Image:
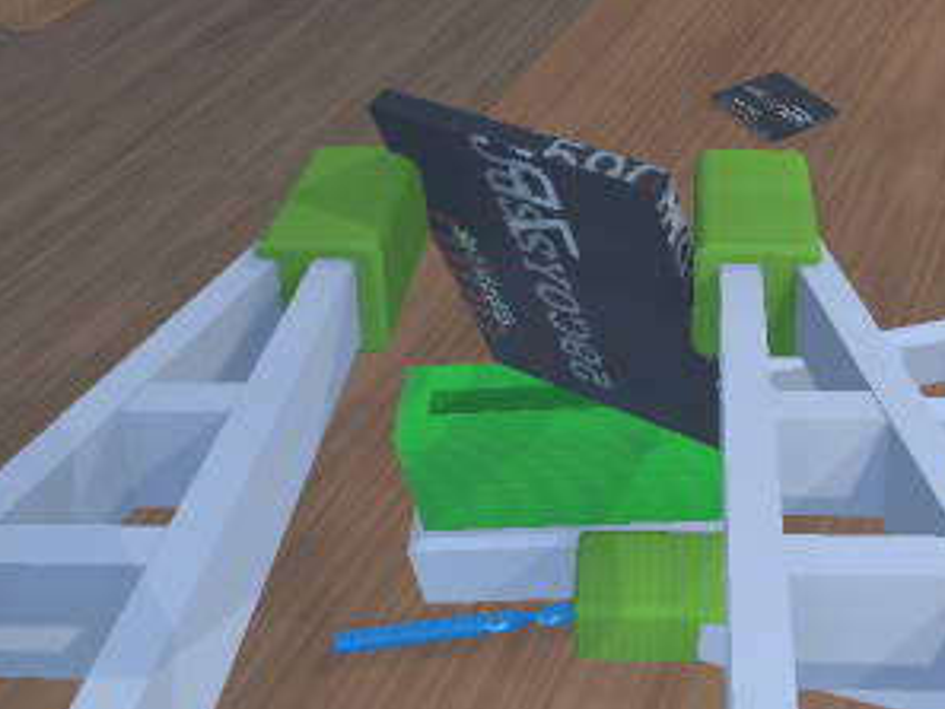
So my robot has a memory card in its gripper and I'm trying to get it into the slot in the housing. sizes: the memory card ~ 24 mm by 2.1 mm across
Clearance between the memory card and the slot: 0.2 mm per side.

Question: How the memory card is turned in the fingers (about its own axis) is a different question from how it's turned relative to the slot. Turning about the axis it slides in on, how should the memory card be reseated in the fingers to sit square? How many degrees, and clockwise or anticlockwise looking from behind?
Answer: 28 degrees anticlockwise

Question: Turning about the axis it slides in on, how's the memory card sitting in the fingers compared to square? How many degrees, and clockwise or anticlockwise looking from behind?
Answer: 28 degrees clockwise

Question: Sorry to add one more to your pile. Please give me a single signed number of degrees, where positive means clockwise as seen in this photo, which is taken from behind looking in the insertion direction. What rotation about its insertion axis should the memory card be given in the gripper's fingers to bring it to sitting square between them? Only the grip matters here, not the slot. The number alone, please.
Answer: -28

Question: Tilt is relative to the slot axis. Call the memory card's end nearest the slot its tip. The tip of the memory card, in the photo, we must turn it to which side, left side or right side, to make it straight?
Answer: left

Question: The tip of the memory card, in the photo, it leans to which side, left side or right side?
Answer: right

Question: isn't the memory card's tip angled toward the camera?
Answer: no

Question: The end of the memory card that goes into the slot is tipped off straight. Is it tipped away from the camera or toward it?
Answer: away

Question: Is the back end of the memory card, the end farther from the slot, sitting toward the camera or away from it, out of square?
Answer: Toward the camera

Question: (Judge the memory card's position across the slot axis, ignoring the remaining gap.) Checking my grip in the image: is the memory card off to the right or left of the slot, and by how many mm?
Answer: Right, 4.1 mm

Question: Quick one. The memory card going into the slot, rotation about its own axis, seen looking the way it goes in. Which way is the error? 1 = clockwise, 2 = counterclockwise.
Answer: 1

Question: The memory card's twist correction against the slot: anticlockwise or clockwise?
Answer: The twist correction is anticlockwise.

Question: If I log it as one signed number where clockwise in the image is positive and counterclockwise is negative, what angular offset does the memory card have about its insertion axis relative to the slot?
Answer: 29°

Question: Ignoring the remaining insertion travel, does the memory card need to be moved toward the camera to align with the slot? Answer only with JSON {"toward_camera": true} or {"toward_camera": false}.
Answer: {"toward_camera": false}

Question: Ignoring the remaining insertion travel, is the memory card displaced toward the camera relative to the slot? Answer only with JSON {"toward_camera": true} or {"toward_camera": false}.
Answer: {"toward_camera": true}

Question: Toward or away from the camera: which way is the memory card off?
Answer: Toward the camera
